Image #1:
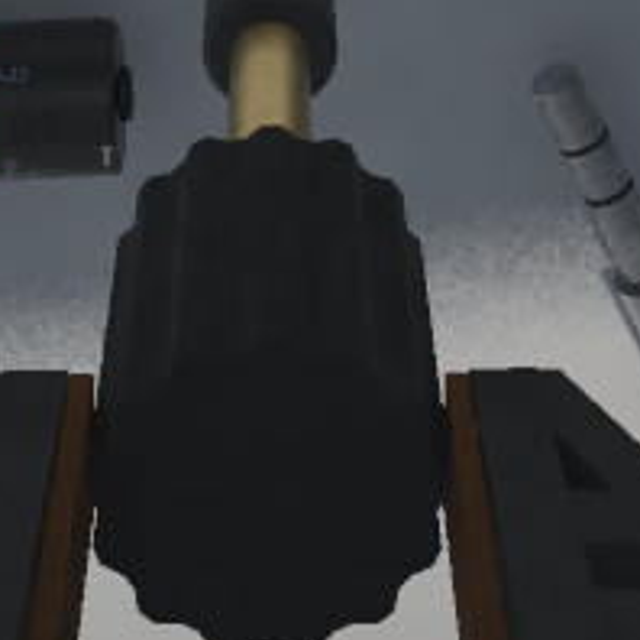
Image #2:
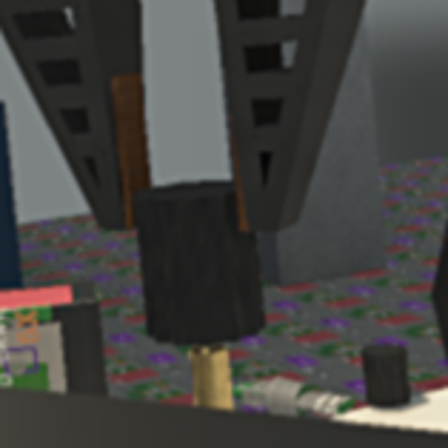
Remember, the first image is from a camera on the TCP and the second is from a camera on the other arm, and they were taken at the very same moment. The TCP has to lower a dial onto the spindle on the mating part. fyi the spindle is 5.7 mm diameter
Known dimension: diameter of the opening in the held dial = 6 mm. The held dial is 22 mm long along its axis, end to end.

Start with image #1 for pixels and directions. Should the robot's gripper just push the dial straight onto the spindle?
Yes. It's lined up and straight, so push it straight on.
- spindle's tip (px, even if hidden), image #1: [269, 243]
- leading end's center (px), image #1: [269, 263]
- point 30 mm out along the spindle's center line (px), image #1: [268, 592]
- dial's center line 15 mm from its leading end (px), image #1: [268, 419]
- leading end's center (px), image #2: [206, 329]
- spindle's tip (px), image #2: [207, 344]
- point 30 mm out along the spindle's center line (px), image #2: [188, 147]
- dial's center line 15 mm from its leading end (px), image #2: [196, 231]
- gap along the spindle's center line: 2 mm
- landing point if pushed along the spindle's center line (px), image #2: [207, 344]
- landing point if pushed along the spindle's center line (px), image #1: [269, 243]
